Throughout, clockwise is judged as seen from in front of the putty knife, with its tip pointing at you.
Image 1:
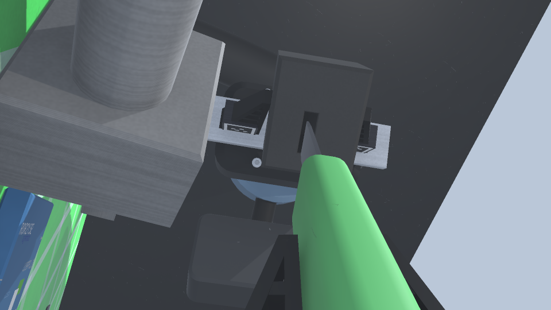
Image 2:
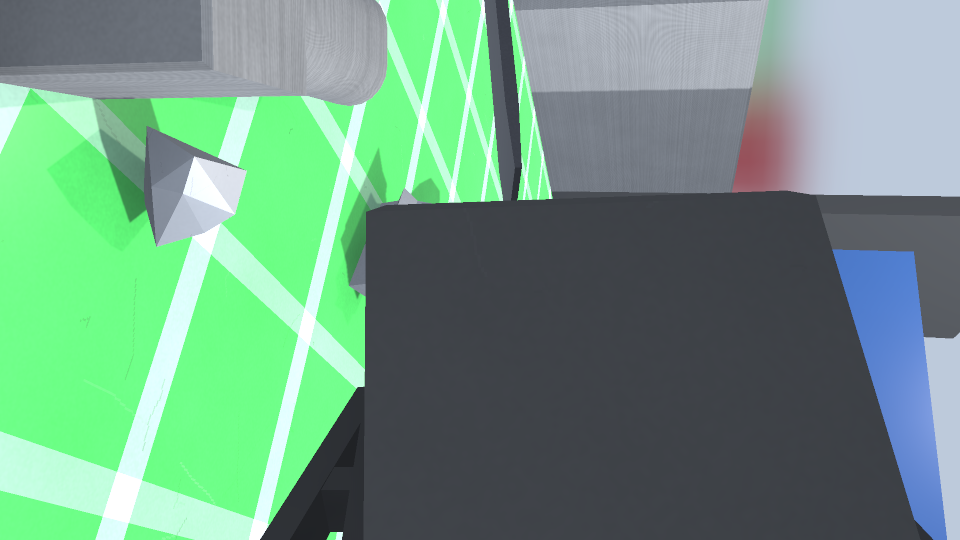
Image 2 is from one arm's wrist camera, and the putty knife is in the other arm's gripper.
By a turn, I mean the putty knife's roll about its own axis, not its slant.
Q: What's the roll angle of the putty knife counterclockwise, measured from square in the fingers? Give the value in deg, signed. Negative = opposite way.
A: 9
